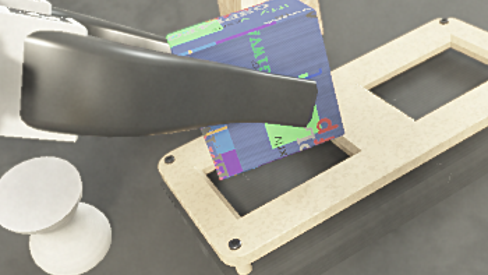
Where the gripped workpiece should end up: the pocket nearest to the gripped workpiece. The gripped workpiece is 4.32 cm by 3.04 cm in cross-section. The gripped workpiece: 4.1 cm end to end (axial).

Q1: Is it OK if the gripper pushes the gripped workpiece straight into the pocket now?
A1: Not yet. Swing the gripped workpiece's back end 2 deg to the right and 11 deg nearer to the camera, pivoting on its leading end. Turn it 13 deg anticlockwise, as seen from its back end. Shift the gripped workpiece 3 mm further from the camera. Then push it straight in.
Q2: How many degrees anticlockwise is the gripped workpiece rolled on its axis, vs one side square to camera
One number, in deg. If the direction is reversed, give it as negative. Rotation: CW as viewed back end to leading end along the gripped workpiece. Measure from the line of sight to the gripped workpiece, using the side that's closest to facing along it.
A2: 6
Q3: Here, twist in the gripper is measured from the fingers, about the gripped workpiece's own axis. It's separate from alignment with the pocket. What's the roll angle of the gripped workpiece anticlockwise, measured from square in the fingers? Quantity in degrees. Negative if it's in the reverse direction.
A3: -13
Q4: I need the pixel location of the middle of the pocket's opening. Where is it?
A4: (275, 158)
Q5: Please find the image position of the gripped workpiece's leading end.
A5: (273, 140)
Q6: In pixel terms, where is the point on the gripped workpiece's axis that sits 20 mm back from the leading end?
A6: (256, 87)
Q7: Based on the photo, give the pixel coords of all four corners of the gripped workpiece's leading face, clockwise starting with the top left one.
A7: (209, 146), (317, 107), (343, 135), (221, 180)
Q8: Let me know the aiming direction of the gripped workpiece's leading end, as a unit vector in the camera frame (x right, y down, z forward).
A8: [0.26, 0.81, 0.53]
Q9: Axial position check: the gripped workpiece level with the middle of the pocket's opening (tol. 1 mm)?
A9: No
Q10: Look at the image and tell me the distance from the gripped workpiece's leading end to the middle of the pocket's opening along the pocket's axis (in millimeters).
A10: 10
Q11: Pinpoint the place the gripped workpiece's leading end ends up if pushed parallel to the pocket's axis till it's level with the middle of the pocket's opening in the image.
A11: (279, 162)
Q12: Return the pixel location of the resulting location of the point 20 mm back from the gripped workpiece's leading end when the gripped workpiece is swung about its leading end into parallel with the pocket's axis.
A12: (259, 91)
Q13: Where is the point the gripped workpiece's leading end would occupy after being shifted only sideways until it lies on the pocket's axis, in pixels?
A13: (269, 136)
